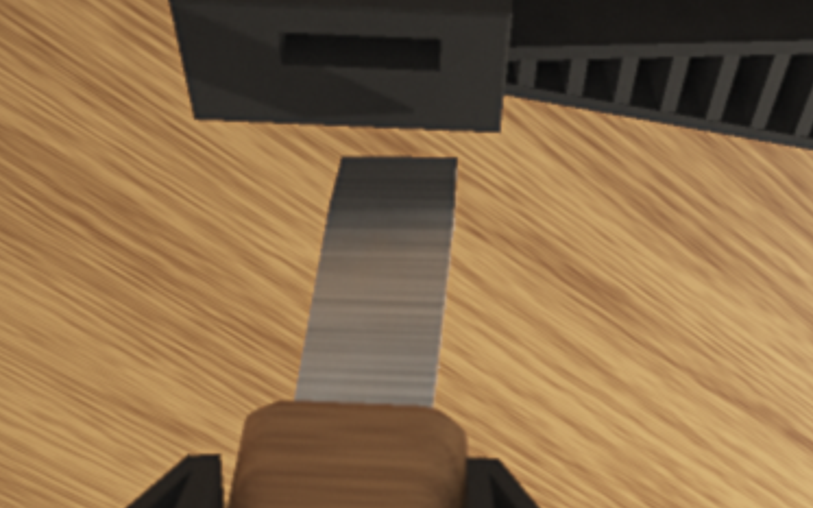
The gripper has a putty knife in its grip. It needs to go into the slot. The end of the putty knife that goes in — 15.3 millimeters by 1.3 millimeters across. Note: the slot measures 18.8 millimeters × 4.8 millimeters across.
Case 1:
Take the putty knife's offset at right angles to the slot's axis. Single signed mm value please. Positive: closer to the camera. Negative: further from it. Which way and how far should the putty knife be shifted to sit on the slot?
12
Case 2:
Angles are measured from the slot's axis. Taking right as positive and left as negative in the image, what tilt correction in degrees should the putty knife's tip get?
-3°
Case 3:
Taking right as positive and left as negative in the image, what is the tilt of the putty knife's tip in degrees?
3°
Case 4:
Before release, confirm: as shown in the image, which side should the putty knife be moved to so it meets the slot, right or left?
Left
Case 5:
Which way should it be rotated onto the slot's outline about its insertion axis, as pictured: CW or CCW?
CW
